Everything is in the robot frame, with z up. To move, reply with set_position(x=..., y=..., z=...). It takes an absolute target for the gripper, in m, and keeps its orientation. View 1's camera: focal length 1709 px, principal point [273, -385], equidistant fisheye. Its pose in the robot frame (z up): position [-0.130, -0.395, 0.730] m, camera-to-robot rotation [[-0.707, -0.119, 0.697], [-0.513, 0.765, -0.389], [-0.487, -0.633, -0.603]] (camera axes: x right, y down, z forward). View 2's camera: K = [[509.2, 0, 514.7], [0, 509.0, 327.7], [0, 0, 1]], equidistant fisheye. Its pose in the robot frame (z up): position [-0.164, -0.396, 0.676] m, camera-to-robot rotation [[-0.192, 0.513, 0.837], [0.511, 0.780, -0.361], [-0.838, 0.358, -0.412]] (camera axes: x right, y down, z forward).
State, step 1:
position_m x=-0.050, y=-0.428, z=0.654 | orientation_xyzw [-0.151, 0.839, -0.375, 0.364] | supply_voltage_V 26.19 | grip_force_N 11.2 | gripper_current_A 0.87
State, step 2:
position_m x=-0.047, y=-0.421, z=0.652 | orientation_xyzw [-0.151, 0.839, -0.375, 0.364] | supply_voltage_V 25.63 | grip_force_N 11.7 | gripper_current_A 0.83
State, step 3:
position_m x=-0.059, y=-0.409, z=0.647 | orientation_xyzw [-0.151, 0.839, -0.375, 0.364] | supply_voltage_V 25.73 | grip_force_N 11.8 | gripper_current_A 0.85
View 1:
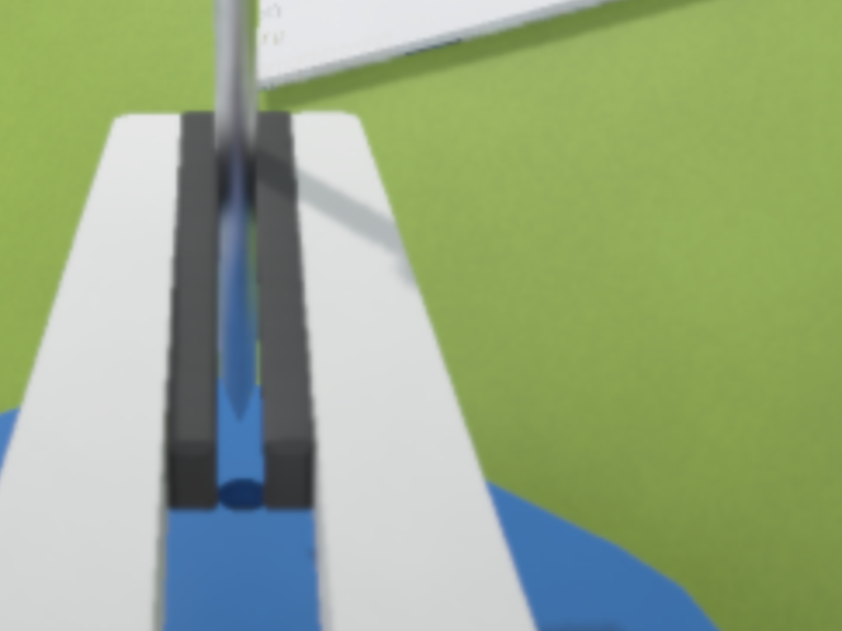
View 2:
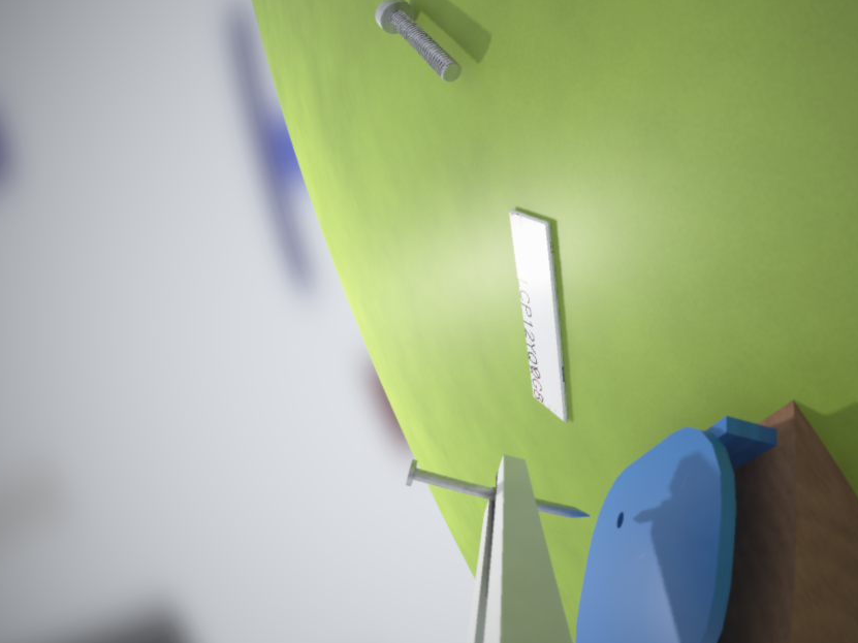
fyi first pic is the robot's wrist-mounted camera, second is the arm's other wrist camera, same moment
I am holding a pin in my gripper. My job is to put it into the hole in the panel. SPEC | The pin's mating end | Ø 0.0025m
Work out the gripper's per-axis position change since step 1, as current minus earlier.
x=-0.009, y=0.019, z=-0.007
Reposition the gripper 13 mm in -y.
set_position(x=-0.059, y=-0.422, z=0.647)
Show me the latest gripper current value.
0.85 A
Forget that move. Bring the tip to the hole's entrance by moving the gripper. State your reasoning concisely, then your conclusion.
Now at x=-0.059, y=-0.409, z=0.647
Move by x=0.000, y=0.004, z=-0.005
x: -0.059 + 0.000 = -0.059
y: -0.409 + 0.004 = -0.405
z: 0.647 - 0.005 = 0.642
Answer: set_position(x=-0.059, y=-0.405, z=0.642)
